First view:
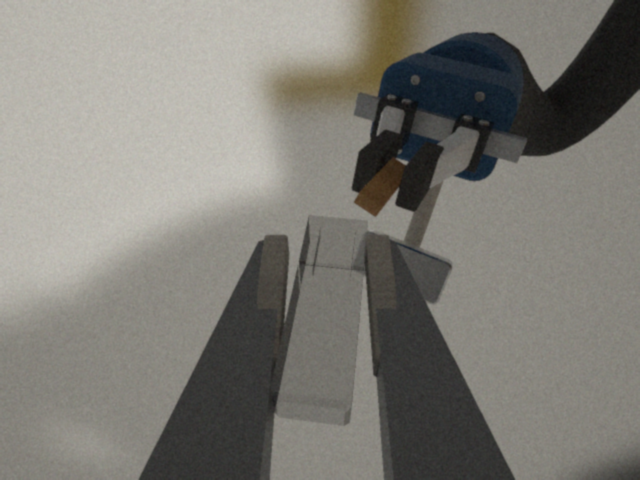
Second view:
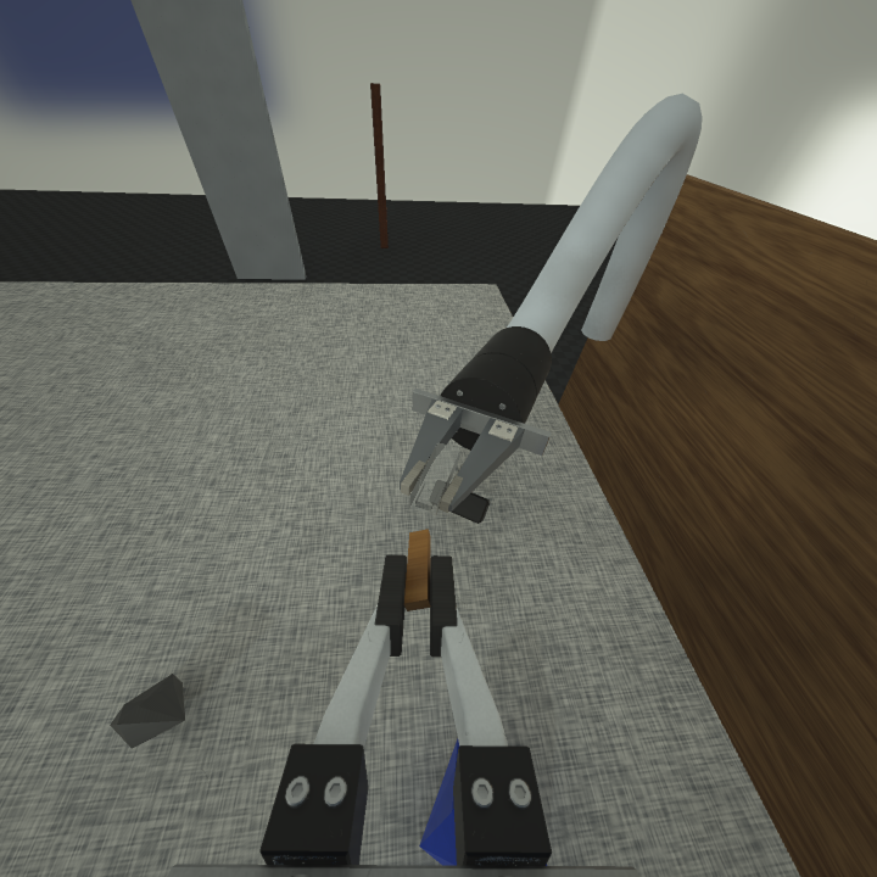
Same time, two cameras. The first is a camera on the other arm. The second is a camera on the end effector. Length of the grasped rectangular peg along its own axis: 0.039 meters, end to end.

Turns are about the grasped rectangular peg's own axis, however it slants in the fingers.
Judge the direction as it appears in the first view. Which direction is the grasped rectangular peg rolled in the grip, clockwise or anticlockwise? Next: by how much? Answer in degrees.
clockwise, 16°

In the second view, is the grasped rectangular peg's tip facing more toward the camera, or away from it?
away

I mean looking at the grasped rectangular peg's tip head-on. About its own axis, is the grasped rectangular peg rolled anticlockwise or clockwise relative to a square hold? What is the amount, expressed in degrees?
clockwise, 16°

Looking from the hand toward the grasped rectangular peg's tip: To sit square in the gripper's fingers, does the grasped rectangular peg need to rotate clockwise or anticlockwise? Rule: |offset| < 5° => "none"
clockwise

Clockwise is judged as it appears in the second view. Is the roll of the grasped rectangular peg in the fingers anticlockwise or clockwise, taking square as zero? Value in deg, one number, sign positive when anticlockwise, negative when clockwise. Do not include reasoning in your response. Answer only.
+16
